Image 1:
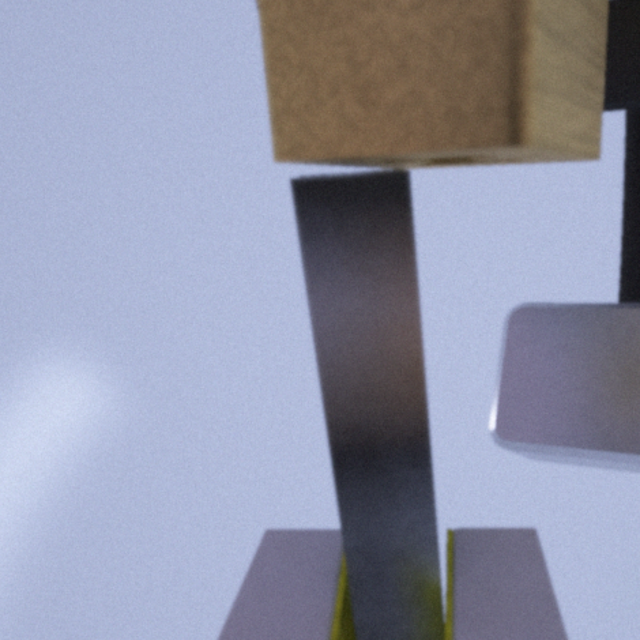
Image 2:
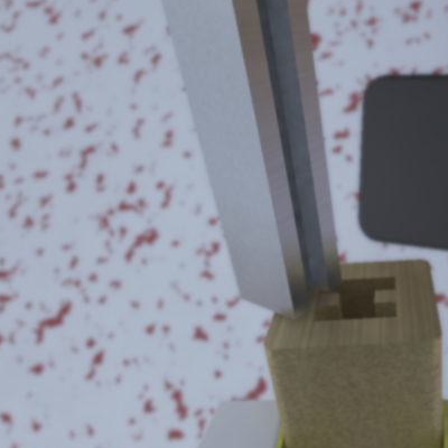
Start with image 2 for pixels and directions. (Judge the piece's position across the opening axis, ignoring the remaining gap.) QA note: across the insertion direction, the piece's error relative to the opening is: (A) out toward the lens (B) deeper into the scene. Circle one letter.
B
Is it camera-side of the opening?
No.
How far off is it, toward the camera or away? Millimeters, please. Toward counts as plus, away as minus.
-3.1 mm
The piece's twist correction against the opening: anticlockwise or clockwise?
The twist correction is anticlockwise.
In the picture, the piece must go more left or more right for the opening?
More right
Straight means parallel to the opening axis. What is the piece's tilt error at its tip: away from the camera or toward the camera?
The tip is off by 4° away from the camera.
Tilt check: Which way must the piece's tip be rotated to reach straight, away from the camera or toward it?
The tip must be rotated 4° toward the camera.
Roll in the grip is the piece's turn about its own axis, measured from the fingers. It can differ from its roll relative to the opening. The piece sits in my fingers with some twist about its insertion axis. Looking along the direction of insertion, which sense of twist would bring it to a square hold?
Counterclockwise
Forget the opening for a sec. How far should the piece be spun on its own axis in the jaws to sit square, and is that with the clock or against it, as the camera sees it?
8 degrees against the clock
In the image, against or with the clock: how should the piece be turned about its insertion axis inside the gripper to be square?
against the clock
